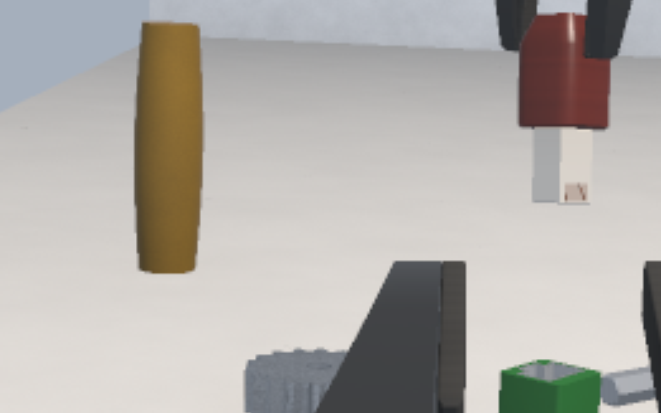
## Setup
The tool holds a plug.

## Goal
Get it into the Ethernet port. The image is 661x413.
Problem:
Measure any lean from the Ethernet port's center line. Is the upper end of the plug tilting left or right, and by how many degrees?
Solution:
Left, 2 degrees

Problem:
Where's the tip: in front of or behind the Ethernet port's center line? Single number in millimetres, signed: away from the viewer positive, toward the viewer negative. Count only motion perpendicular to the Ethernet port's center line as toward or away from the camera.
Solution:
0

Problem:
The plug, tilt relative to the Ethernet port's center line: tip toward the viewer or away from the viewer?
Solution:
Toward
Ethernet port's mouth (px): [551, 371]
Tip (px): [561, 203]
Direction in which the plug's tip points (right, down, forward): [-0.02, 1.00, 0.04]
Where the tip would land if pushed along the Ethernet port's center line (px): [551, 371]
